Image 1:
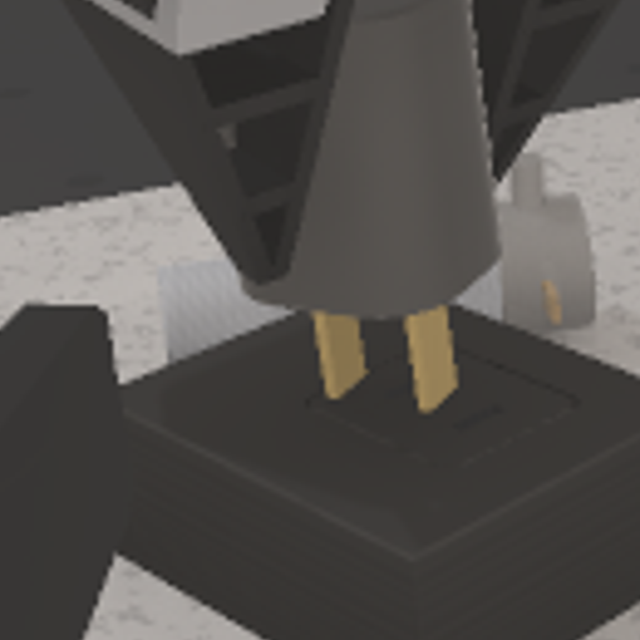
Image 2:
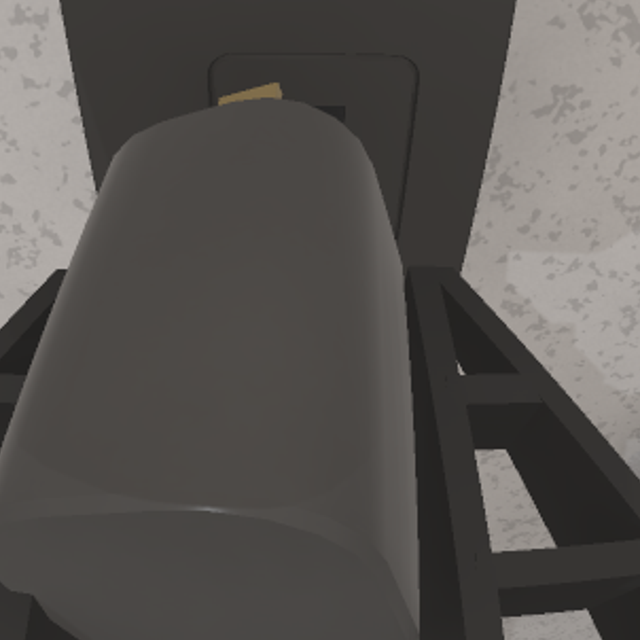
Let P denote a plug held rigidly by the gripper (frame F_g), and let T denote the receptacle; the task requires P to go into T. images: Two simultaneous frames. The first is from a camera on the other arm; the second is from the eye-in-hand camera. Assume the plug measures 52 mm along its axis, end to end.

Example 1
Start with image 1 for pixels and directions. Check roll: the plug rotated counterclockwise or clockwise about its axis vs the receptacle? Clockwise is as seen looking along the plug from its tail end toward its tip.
counterclockwise

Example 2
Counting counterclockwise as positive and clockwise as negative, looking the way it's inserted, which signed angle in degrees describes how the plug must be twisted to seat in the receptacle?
-19°

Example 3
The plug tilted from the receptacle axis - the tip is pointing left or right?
right

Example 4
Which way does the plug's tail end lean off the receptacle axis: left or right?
left

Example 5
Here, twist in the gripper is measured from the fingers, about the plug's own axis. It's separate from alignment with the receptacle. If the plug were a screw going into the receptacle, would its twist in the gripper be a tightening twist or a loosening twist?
It would be a loosening twist of 18 degrees.
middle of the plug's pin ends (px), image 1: x=392, y=393
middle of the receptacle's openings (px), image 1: x=442, y=402
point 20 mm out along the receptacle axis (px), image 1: x=430, y=249
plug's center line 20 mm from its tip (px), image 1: x=368, y=241
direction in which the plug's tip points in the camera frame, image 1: [0.07, 0.93, 0.36]
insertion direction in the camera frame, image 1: [0.02, 0.94, 0.34]
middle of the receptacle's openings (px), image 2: x=311, y=162
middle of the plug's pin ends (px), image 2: x=271, y=143
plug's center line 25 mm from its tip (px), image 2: x=250, y=308
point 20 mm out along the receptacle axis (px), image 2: x=318, y=288
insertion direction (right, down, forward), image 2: [0.05, -0.74, 0.67]
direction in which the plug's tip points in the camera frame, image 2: [0.11, -0.72, 0.69]
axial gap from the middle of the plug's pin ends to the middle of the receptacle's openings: 2 mm
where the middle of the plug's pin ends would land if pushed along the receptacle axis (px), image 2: x=271, y=134
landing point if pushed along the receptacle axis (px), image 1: x=393, y=406

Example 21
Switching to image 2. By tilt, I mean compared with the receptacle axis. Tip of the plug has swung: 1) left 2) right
2

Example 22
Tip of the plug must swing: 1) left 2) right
1

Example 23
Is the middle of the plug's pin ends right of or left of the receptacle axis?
left

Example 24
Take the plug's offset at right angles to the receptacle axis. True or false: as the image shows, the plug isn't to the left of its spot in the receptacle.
False

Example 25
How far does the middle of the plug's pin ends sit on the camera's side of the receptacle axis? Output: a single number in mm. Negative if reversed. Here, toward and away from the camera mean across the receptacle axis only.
+4

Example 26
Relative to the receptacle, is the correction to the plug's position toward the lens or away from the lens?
Away from the lens
